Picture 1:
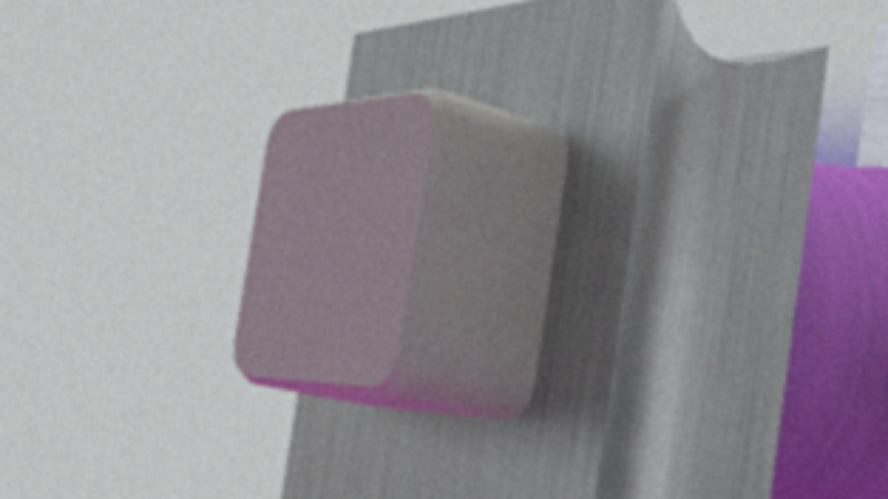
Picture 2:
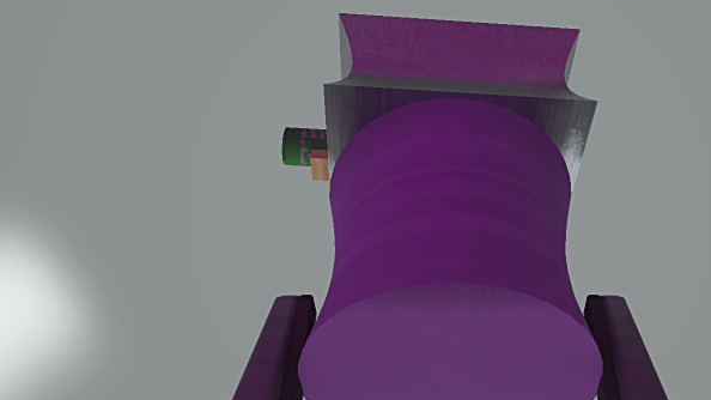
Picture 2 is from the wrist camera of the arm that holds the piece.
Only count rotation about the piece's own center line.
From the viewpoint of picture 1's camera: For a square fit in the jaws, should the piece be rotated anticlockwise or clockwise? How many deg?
clockwise, 4°

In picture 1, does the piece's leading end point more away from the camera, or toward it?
toward

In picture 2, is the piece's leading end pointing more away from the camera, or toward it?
away

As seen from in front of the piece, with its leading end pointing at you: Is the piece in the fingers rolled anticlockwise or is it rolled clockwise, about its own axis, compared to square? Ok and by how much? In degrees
anticlockwise, 4°

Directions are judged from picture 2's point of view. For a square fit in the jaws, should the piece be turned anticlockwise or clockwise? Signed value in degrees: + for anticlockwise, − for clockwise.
+4
